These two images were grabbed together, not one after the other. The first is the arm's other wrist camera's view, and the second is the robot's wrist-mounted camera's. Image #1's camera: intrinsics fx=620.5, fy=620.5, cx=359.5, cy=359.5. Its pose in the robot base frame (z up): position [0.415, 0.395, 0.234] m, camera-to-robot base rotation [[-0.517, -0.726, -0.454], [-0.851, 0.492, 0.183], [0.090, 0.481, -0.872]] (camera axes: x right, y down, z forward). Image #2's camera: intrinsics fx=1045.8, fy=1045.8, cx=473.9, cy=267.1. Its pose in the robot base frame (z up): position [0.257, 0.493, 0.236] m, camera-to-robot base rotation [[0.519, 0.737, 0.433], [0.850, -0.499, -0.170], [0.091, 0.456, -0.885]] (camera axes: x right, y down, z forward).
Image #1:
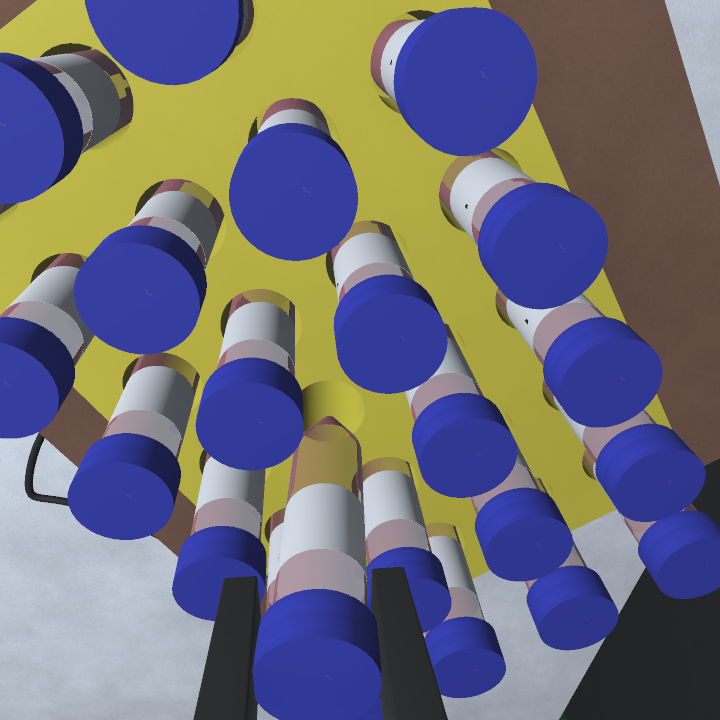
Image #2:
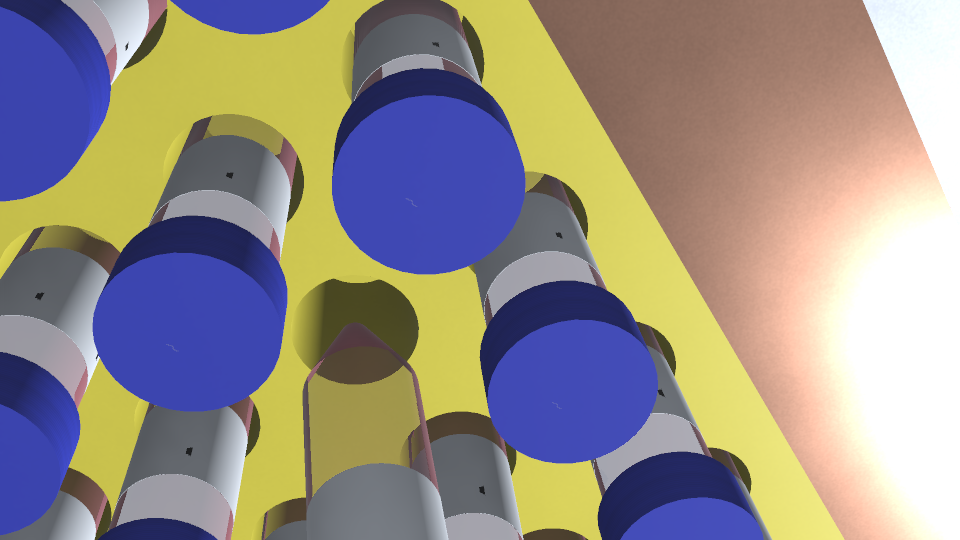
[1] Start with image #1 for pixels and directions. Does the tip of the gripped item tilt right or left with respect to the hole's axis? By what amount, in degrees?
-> right, 4°

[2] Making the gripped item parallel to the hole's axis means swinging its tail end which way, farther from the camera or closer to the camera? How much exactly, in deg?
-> farther, 5°

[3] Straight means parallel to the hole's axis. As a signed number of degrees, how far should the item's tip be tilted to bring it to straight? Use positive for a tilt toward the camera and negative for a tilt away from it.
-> +5°
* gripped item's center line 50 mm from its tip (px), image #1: (323,545)
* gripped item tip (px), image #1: (329,422)
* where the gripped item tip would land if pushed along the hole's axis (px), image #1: (328,416)
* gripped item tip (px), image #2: (354,333)
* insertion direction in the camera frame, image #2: [-0.09, -0.46, 0.89]
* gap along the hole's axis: 3 mm
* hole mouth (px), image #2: (355,331)
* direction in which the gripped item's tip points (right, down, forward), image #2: [-0.16, -0.52, 0.84]
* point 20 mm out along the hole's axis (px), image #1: (332,455)
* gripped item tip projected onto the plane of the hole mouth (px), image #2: (354,323)

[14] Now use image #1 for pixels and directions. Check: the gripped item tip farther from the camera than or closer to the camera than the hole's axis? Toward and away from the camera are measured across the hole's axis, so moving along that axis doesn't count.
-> farther

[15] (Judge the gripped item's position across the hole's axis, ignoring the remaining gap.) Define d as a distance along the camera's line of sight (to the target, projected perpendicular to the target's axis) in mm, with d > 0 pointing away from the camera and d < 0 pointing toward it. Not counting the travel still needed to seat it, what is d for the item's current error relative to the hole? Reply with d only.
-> 1
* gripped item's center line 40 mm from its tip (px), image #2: (374,511)
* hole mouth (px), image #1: (328,411)
